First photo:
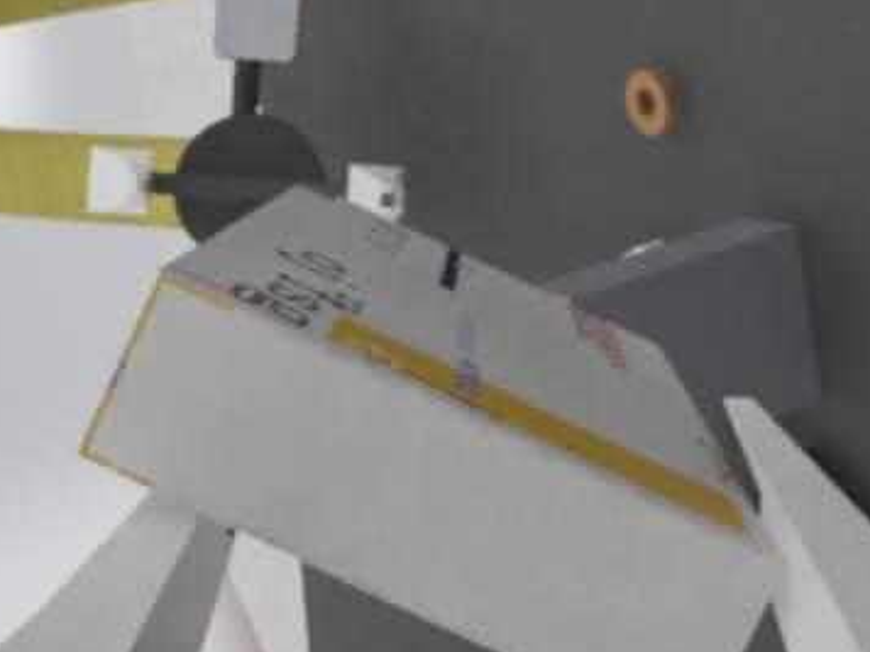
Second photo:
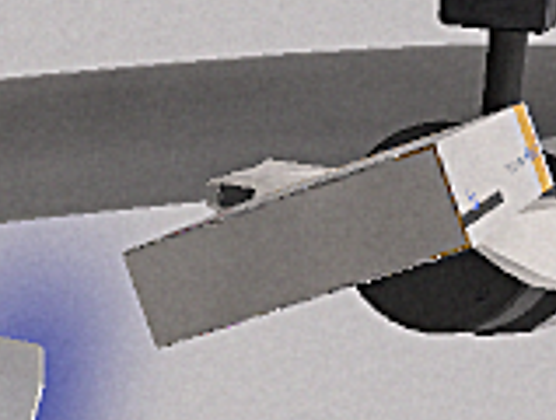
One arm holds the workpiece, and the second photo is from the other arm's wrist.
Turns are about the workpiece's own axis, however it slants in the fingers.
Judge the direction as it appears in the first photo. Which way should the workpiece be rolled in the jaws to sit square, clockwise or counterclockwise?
Counterclockwise
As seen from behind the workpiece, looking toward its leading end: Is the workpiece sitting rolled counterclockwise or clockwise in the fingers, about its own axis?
Clockwise
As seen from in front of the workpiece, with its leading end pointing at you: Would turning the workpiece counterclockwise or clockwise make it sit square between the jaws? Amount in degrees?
Clockwise, 26°
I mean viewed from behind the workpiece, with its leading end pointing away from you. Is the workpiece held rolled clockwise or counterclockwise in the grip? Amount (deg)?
Clockwise, 26°
